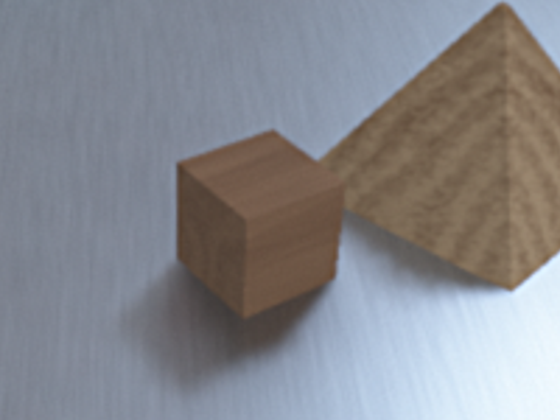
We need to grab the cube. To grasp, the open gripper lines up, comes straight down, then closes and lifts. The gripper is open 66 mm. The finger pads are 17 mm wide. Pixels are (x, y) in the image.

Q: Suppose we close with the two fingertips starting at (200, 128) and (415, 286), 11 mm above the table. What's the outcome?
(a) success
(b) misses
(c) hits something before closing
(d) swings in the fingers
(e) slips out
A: a
